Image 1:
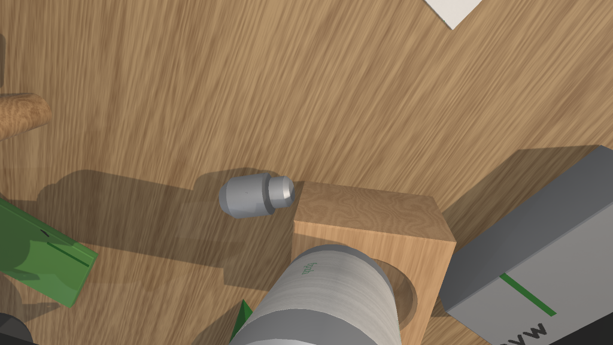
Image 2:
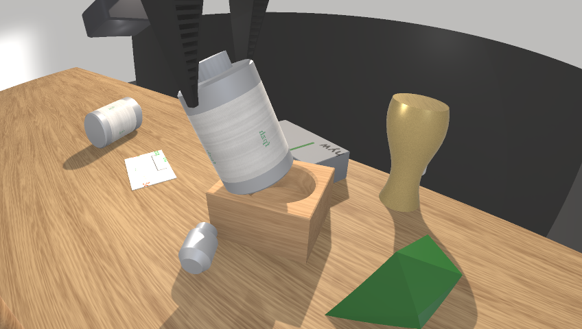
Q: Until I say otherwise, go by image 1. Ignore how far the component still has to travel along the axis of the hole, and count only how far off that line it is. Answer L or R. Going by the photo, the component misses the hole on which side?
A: L
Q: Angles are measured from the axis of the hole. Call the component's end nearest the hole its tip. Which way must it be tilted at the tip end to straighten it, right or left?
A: left
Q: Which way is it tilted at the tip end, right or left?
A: right
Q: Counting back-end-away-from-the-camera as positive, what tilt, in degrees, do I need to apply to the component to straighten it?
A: 21 degrees
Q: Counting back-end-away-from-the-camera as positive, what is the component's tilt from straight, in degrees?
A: -21 degrees
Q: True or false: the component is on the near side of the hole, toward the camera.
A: True
